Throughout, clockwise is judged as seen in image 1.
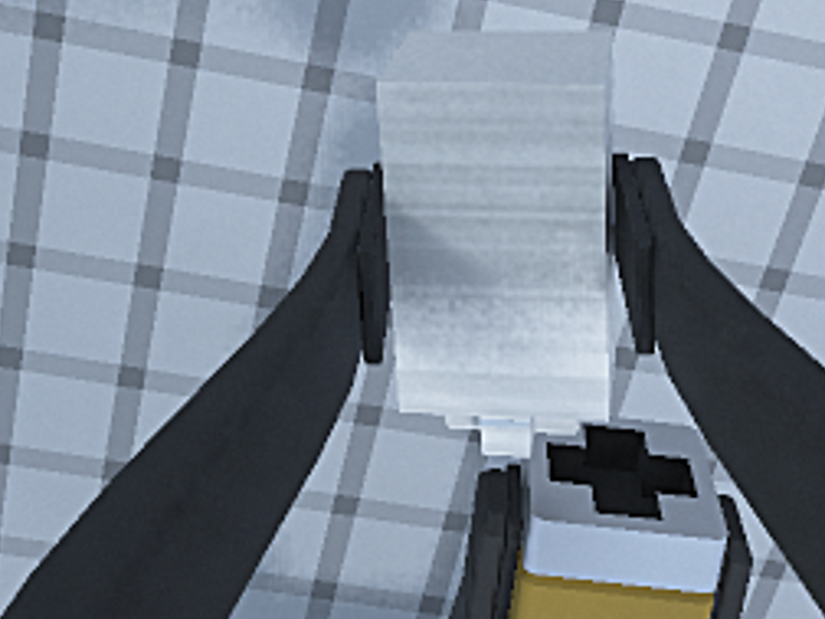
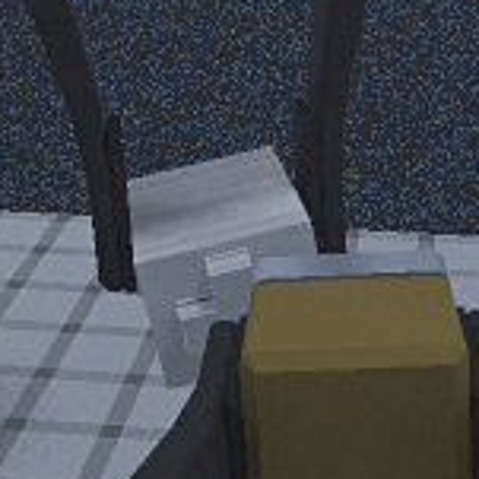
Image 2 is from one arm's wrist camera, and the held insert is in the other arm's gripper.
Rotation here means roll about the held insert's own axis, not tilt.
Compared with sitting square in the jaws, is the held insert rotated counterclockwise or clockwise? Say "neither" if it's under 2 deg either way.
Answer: Clockwise
